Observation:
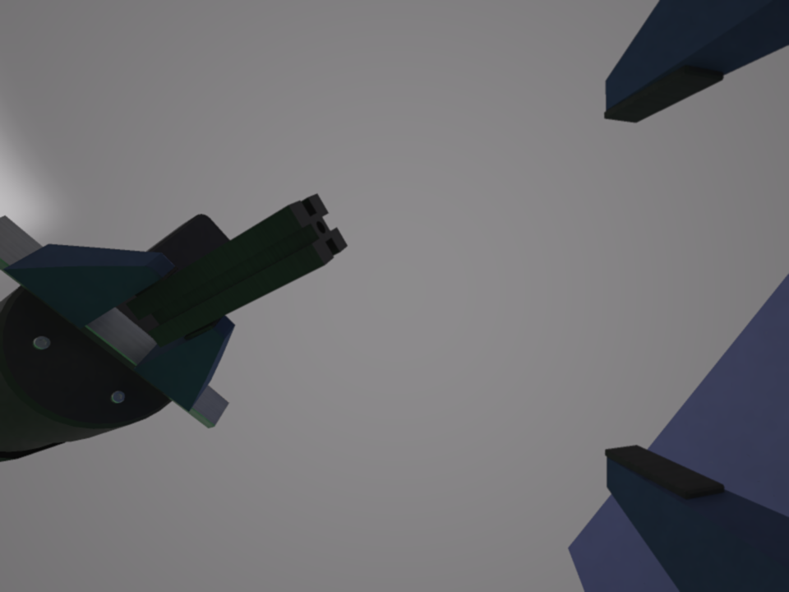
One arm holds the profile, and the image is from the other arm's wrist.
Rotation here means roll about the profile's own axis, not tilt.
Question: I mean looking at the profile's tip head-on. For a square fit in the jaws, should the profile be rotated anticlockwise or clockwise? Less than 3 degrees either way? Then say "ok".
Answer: anticlockwise
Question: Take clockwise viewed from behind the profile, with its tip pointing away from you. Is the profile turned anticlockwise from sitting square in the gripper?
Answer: yes
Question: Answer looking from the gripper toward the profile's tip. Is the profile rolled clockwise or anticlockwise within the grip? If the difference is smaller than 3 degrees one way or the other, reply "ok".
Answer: anticlockwise
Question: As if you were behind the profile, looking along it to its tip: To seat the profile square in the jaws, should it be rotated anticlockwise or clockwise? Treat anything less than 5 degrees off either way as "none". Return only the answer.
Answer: clockwise
